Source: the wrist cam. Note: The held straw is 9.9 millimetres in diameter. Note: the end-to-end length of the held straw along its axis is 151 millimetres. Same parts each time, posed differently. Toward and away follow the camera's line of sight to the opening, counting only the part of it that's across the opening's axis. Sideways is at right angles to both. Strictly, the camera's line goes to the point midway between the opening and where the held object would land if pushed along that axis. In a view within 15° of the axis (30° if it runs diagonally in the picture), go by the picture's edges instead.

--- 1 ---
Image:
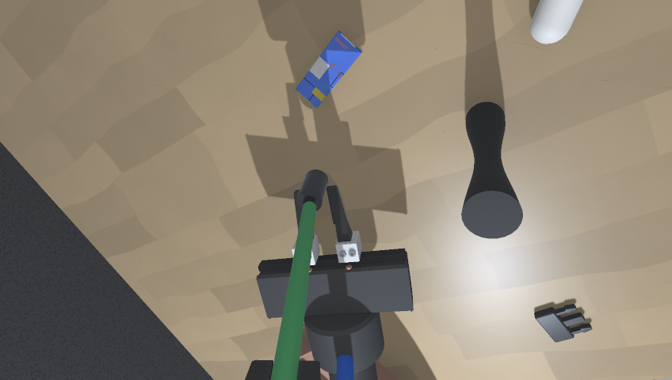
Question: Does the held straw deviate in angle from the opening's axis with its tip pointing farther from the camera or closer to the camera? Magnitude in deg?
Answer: farther, 8°

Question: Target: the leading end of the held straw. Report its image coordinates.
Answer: (309, 207)

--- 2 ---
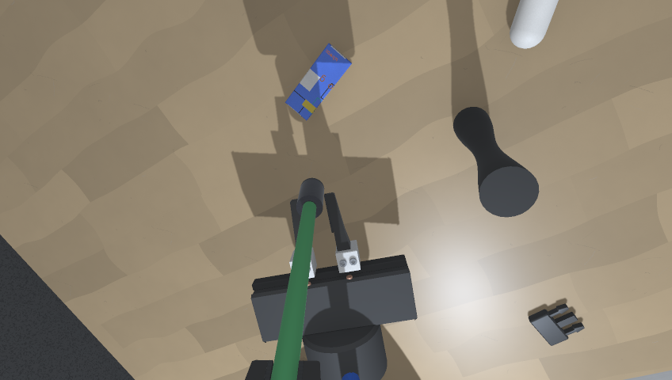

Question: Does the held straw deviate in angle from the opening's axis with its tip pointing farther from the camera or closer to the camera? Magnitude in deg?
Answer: 0°

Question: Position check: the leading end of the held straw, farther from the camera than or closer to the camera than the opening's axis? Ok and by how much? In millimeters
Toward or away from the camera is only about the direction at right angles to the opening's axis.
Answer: 0 mm

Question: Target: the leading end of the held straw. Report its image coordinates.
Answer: (309, 207)

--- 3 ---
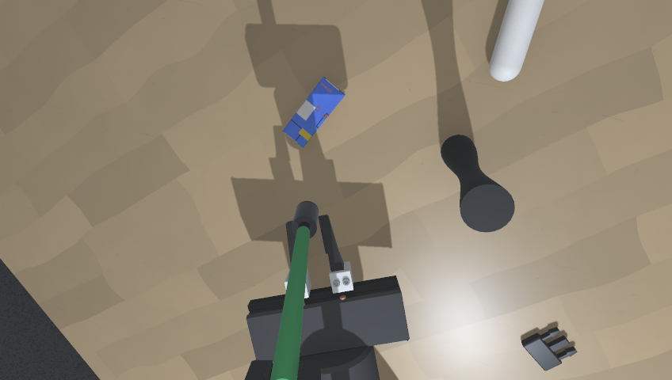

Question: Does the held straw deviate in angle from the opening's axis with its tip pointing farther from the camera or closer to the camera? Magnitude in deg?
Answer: farther, 3°

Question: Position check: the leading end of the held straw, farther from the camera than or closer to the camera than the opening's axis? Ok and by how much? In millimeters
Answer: 0 mm

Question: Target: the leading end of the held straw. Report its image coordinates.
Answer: (303, 232)

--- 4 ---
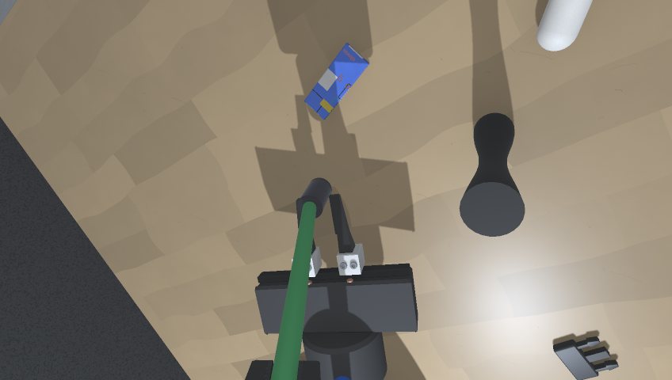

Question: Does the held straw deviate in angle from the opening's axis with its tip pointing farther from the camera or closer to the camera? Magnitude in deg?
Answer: farther, 5°

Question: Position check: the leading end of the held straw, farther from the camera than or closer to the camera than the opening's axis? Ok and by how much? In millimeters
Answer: 0 mm

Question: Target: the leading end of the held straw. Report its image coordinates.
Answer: (309, 207)
